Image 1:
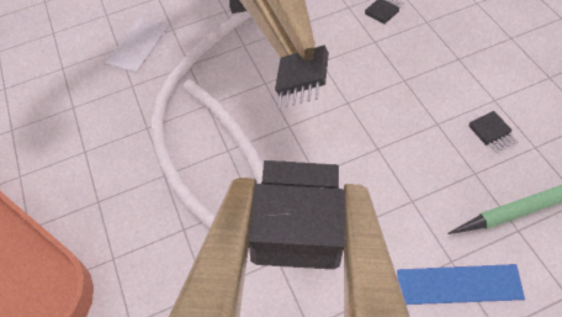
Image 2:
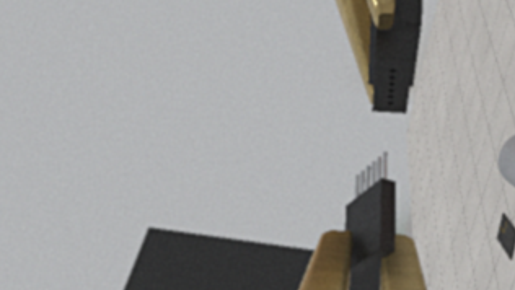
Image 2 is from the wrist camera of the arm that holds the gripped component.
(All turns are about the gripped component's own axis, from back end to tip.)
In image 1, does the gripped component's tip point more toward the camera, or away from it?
Toward
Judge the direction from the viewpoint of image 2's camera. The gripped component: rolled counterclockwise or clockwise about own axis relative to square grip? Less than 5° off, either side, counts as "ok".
Clockwise
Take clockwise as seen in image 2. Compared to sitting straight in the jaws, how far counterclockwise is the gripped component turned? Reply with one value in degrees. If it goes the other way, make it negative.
-27
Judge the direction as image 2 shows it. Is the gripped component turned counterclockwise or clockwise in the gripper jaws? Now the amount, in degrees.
Clockwise, 27°
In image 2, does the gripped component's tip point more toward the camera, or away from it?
Away
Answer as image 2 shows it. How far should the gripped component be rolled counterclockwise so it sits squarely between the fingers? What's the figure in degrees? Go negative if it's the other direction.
27
